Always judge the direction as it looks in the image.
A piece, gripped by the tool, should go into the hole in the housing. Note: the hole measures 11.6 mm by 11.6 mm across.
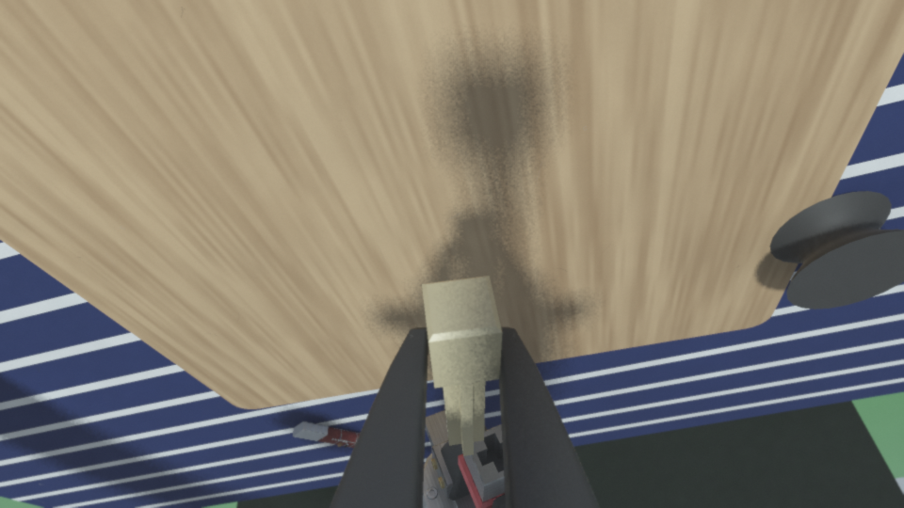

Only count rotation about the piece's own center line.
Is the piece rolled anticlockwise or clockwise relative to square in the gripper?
Anticlockwise
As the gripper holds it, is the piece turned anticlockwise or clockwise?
Anticlockwise
